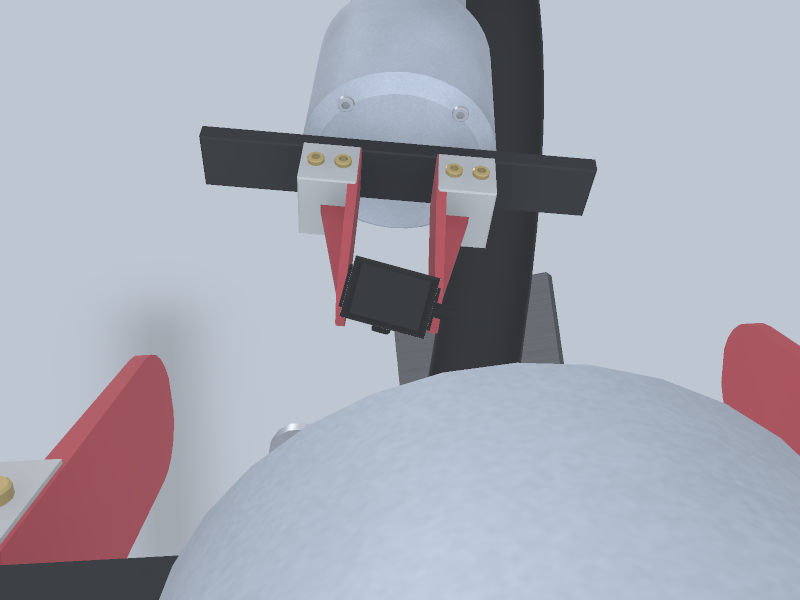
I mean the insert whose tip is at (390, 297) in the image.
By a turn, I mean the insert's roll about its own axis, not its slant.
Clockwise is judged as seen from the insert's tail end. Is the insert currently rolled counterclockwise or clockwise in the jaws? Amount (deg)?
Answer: Counterclockwise, 10.6°

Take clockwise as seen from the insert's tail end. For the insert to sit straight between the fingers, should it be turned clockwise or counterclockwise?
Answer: Clockwise

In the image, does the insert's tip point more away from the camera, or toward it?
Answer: Toward
